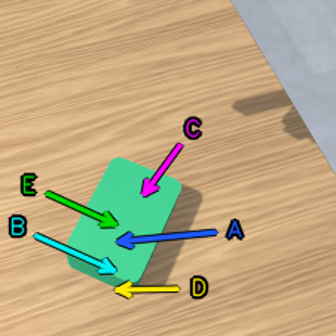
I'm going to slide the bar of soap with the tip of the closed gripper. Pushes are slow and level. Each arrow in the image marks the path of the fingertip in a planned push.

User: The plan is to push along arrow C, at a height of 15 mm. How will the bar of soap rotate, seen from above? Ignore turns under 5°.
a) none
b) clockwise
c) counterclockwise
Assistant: a

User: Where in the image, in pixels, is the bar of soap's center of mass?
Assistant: (123, 223)

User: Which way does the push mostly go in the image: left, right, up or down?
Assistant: down

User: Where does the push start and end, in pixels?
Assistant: From (179, 145) to (144, 193)
